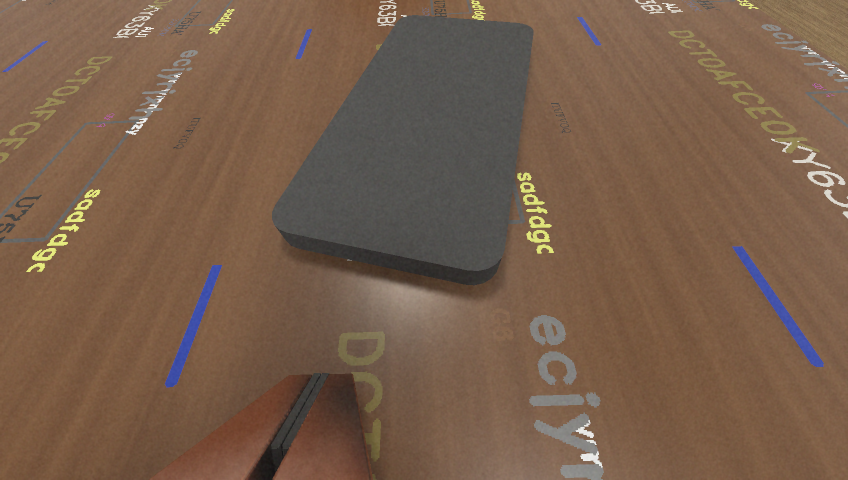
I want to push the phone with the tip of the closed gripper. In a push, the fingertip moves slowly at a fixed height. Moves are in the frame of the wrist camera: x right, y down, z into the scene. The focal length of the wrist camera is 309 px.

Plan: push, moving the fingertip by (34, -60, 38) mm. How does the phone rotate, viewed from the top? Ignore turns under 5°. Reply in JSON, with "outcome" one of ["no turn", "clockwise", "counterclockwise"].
{"outcome": "counterclockwise"}

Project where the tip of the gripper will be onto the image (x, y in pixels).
(448, 185)

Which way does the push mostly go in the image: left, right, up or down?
up

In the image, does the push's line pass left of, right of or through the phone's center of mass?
Right of it

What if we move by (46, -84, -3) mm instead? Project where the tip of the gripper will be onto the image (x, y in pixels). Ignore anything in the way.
(511, 55)

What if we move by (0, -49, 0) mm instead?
(324, 200)
